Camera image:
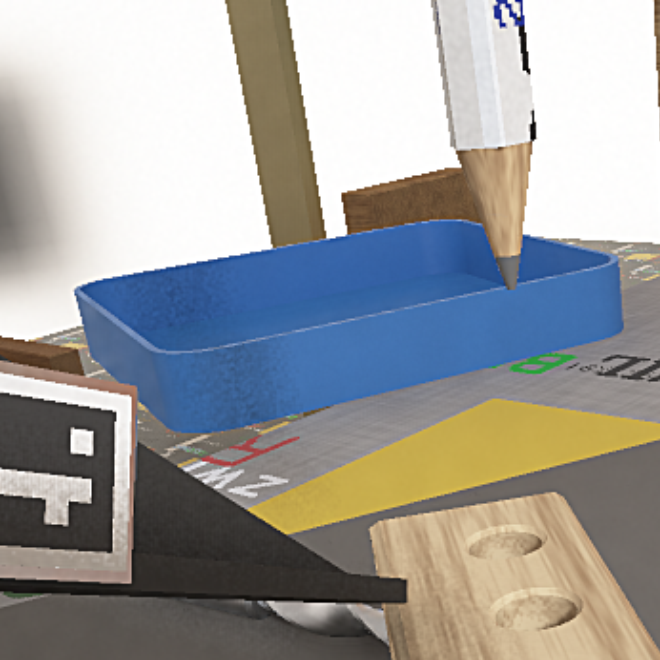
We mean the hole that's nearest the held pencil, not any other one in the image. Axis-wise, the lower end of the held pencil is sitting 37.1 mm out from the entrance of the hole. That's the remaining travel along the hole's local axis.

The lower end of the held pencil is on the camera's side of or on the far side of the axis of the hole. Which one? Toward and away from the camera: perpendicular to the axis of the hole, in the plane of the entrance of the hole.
Camera's side
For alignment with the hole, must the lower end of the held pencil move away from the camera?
Yes
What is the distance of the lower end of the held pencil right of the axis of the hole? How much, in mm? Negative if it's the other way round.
1.2
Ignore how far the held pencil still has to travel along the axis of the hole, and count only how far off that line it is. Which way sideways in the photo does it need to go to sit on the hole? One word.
left
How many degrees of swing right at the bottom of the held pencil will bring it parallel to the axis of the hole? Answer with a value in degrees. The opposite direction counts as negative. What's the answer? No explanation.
-0.8
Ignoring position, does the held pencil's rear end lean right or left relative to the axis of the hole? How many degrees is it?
Left, 0.8 deg
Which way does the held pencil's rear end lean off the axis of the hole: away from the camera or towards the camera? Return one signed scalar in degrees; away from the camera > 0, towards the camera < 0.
0.5
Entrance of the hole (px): (535, 608)
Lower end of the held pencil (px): (511, 289)
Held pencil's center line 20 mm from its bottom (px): (485, 80)
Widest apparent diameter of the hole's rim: 83 px
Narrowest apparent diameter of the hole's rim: 37 px
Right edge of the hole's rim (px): (576, 603)
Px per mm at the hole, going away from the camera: 3.9
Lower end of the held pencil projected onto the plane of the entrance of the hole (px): (546, 610)
